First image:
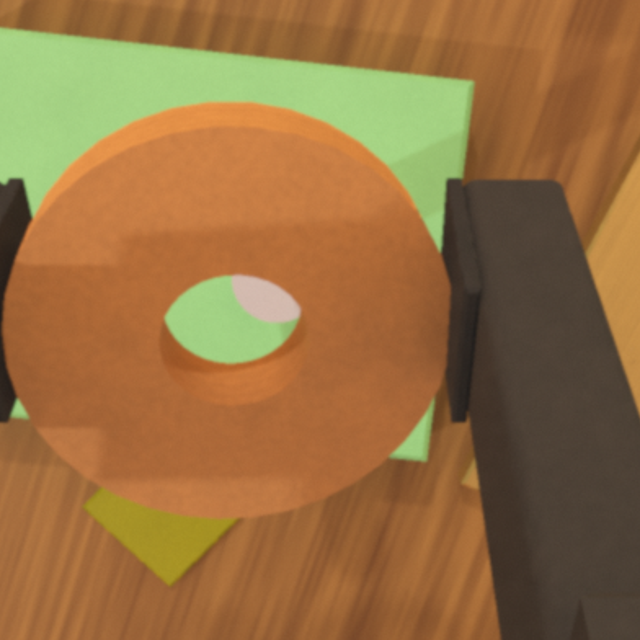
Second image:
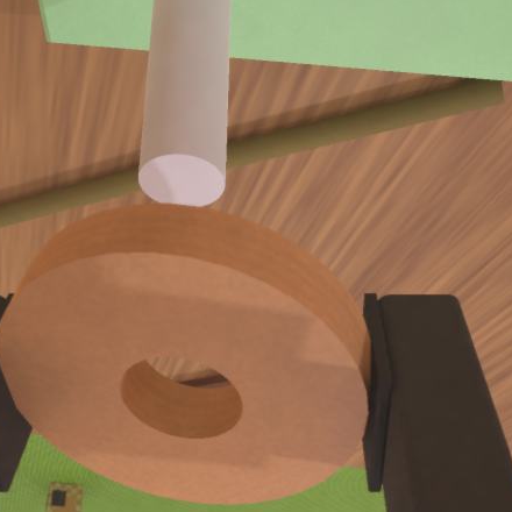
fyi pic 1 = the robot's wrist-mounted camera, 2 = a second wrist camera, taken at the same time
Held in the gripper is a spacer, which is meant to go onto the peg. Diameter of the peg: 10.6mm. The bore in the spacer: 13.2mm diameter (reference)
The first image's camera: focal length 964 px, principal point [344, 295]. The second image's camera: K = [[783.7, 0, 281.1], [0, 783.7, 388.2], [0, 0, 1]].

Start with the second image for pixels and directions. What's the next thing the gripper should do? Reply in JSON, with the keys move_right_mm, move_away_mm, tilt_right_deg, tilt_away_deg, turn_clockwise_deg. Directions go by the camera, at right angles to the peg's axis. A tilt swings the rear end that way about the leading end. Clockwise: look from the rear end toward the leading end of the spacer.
{"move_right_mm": -2.6, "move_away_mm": -0.1, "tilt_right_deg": 10, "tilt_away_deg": 18, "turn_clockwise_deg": 0}
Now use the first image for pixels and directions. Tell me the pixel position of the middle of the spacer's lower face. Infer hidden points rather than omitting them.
[232, 303]
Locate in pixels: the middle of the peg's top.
[276, 278]
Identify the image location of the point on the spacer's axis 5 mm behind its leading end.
[234, 328]
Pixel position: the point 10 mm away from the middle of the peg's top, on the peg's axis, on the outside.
[269, 290]
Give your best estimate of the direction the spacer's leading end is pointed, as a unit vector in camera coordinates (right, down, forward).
[-0.13, -0.45, 0.88]
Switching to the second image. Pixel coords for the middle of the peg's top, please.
[182, 182]
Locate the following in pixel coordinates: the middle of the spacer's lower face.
[195, 349]
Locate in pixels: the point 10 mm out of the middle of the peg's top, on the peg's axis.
[177, 252]
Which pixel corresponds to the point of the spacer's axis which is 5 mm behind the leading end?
[186, 382]
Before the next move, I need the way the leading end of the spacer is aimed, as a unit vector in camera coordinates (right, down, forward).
[0.13, -0.74, 0.65]
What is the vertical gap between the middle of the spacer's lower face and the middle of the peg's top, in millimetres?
22 mm
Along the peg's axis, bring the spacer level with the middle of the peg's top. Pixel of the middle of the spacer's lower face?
[203, 184]
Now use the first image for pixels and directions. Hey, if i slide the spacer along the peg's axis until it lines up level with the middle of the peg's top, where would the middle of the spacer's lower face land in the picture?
[254, 275]
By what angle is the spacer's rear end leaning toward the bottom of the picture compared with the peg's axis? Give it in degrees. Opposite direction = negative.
19
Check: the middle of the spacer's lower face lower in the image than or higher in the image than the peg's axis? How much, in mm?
0 mm
